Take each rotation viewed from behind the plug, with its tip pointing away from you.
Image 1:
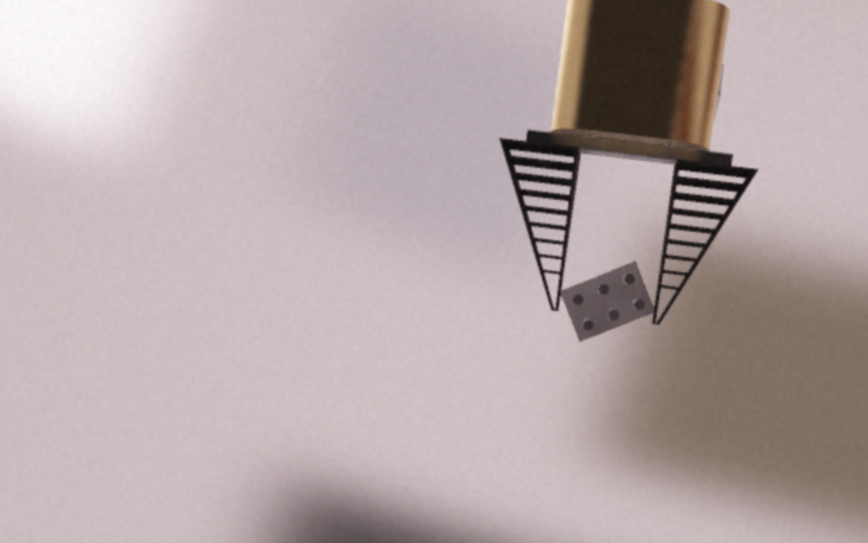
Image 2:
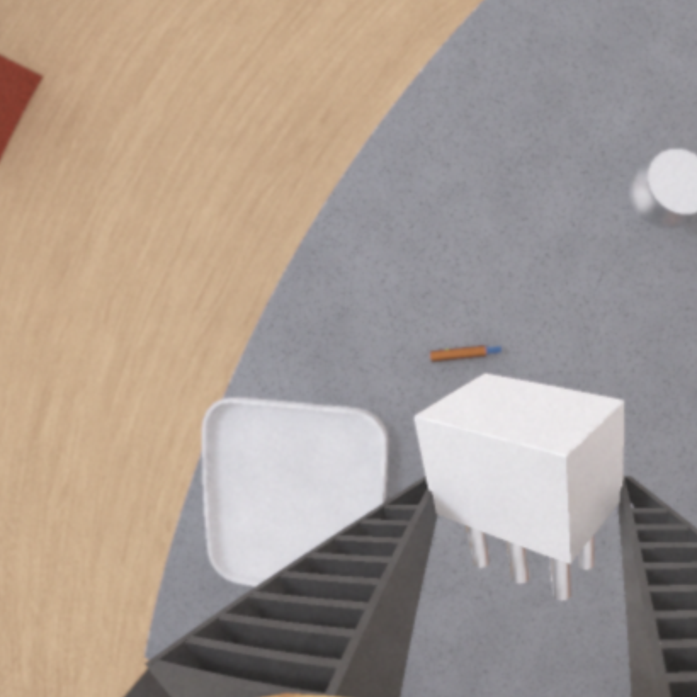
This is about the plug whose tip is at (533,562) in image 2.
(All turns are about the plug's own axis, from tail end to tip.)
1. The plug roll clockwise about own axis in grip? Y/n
yes
